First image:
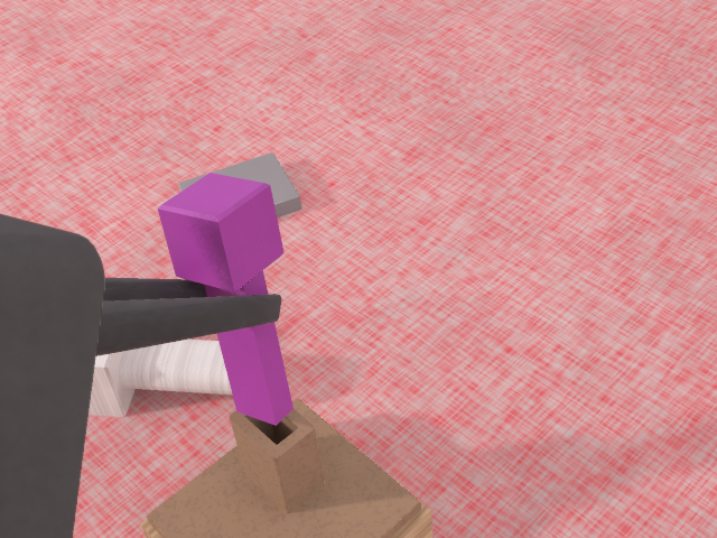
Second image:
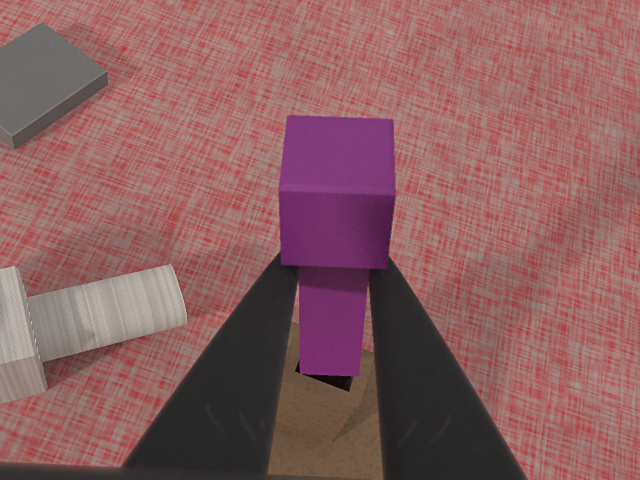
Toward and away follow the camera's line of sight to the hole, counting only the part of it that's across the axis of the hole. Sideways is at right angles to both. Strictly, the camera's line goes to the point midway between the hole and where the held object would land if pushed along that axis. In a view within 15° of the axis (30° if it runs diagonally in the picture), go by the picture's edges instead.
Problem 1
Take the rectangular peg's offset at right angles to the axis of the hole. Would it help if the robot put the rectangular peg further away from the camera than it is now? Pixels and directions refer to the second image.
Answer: Yes
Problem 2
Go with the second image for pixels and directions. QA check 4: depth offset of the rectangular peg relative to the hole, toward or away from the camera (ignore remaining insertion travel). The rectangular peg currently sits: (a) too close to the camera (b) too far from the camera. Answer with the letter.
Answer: a
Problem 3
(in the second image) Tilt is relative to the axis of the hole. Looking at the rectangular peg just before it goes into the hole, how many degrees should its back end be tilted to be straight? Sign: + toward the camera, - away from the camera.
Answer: +5°
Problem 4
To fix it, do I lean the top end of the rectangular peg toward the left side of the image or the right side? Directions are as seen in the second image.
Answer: Right side
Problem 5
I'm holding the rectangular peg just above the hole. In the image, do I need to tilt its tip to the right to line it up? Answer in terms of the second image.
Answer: No
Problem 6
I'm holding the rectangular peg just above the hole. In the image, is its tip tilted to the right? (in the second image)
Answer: Yes
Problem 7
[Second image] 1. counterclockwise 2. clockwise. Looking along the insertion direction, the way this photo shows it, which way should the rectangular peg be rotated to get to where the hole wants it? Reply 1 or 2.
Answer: 2
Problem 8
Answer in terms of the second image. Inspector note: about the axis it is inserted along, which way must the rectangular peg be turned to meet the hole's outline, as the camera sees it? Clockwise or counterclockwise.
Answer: clockwise
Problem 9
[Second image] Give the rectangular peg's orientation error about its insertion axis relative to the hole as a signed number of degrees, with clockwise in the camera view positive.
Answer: -14°
